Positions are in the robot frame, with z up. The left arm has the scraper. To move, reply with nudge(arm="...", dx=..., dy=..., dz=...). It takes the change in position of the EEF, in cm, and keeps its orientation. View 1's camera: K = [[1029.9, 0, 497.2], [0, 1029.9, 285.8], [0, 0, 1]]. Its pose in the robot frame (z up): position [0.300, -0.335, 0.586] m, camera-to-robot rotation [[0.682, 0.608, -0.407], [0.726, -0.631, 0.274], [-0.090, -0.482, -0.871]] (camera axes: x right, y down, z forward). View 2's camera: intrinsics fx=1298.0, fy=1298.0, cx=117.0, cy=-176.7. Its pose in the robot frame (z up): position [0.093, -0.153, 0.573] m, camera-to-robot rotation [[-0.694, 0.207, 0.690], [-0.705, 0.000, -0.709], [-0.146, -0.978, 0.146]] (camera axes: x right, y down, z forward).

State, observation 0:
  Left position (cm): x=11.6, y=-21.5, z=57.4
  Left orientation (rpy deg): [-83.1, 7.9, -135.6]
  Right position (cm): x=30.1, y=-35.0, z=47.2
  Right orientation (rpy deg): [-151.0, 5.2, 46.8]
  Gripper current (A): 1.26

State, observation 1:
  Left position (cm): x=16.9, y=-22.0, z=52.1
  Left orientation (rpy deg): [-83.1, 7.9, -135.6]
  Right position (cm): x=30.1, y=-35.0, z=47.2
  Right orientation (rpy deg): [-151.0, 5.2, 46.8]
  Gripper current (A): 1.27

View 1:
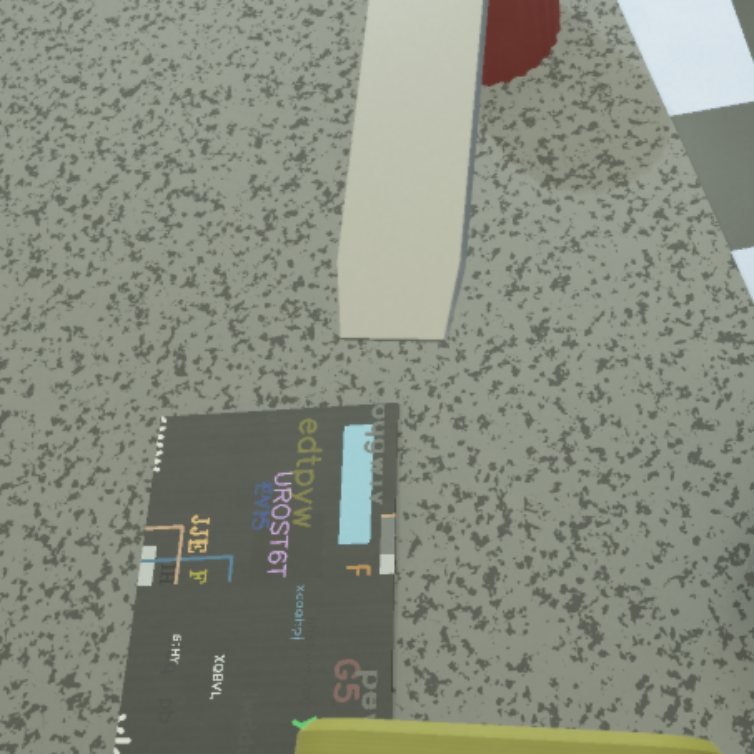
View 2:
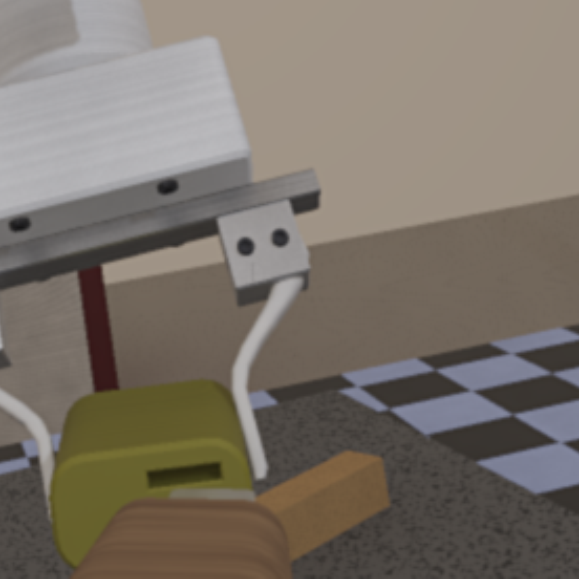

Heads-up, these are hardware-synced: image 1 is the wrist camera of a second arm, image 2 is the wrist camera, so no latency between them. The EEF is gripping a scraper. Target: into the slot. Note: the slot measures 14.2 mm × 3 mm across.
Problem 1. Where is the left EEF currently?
x=16.9, y=-22.0, z=52.1
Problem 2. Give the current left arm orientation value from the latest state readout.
[-83.1, 7.9, -135.6]
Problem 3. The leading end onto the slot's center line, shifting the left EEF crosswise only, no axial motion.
nudge(arm="left", dx=0.4, dy=0.4, dz=-0.9)
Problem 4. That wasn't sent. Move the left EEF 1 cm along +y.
nudge(arm="left", dx=0.0, dy=1.0, dz=0.0)
